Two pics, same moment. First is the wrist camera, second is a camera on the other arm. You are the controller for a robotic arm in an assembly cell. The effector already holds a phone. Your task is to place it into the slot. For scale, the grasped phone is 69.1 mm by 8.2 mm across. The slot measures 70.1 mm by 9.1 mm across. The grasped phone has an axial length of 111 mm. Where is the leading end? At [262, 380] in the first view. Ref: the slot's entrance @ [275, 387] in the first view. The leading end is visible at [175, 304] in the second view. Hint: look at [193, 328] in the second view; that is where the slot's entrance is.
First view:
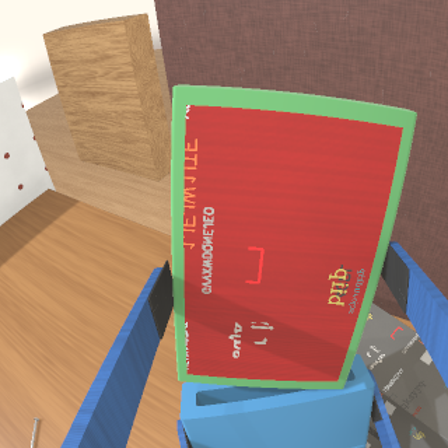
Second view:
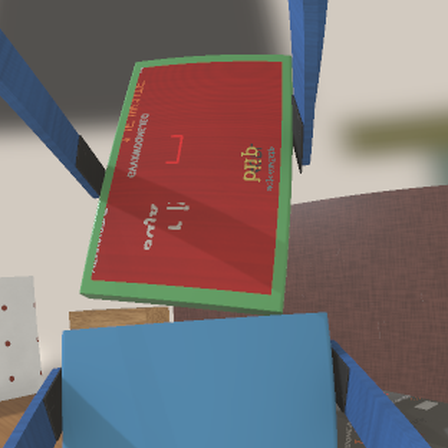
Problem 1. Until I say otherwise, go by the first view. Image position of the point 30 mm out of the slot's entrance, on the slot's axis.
[268, 335]
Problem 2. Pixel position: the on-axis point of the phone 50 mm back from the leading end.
[276, 281]
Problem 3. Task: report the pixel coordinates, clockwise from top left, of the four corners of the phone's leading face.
[180, 367], [340, 375], [344, 389], [177, 381]
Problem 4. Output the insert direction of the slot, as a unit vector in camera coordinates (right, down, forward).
[0.12, 0.91, 0.40]
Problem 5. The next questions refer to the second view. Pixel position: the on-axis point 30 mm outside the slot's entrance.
[189, 245]
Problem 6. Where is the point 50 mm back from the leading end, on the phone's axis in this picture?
[195, 171]
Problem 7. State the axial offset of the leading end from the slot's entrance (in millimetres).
8.2 mm
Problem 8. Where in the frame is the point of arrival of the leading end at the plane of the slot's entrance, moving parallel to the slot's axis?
[176, 328]
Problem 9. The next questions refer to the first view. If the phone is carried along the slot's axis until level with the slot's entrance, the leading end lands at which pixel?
[264, 393]
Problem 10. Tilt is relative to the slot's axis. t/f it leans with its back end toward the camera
true
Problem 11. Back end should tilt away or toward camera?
away
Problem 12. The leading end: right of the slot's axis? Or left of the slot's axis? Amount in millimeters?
Left, 5.2 mm
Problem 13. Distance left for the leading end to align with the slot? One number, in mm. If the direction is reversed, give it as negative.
-5.2
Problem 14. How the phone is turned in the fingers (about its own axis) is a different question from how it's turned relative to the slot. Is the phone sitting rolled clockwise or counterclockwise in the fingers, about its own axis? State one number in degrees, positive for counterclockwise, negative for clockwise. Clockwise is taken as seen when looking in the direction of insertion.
0
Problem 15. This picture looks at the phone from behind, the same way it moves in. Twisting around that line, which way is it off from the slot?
Clockwise.
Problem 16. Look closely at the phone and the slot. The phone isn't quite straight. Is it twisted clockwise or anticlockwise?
clockwise
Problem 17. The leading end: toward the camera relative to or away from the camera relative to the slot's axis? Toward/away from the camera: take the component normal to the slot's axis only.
Toward
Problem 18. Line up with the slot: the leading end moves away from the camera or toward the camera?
Away
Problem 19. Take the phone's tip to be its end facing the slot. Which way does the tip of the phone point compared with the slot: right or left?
Left
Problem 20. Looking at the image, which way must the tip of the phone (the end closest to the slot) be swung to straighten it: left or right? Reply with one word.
right
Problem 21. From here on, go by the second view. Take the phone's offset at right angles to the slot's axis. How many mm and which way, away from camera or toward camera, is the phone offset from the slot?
1.6 mm toward the camera.
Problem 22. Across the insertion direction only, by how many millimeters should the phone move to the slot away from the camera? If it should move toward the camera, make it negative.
+1.6 mm
